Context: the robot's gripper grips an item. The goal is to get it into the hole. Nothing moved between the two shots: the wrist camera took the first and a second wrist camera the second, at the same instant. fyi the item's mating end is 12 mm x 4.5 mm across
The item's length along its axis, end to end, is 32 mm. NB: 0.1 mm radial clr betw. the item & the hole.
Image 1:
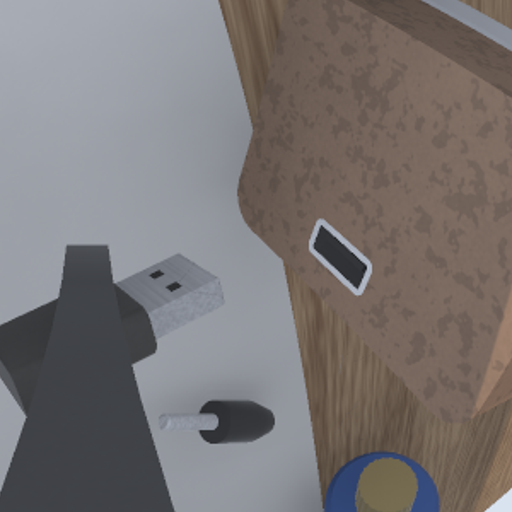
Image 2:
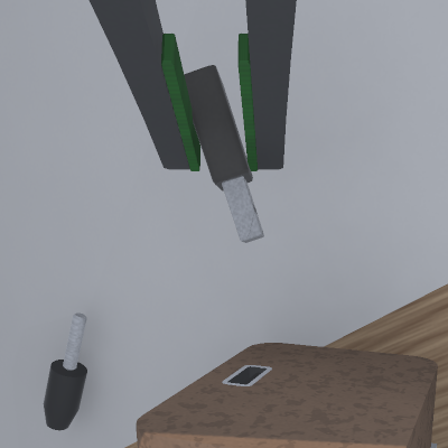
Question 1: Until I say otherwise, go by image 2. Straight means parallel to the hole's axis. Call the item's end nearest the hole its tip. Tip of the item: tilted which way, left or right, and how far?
17.6° to the right
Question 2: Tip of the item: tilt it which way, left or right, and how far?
17.6° to the left
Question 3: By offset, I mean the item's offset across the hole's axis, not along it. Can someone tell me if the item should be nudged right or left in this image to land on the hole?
It should be nudged left.
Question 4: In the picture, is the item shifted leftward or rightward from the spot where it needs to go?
It's shifted rightward.
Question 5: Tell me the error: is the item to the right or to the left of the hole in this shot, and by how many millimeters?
To the right, 2 millimeters
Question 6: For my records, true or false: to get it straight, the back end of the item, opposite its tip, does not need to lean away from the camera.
True
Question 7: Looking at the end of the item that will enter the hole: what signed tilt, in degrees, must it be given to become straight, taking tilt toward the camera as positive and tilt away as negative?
-8.5°
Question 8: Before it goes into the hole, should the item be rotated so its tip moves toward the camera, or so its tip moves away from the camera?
It should be rotated so its tip moves away from the camera.
